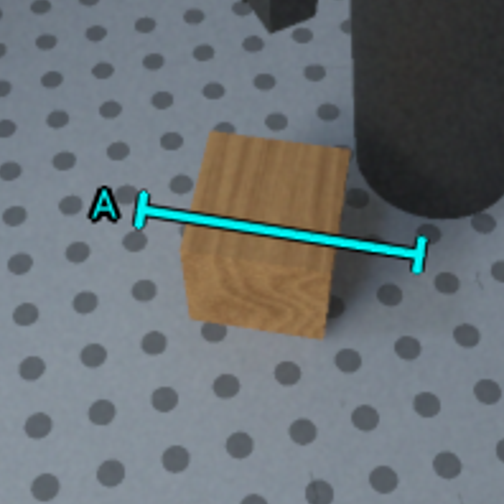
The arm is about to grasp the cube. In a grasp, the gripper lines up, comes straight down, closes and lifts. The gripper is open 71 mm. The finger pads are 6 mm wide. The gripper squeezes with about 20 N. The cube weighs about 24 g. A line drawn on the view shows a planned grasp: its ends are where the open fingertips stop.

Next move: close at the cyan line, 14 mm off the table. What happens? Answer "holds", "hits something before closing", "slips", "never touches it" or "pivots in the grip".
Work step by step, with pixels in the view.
Open fingertips: (141, 209) and (419, 254)
Way in: clear.
The fingers overlap it by 20 mm from their tips.
Width at the pads: 33 mm
Once gripped, the pads press on it head-on.
Weight: about 24 g
Center of mass: (267, 237), 4 mm horizontally from the middle of where it's gripped
The pads can hold that.
Answer: holds
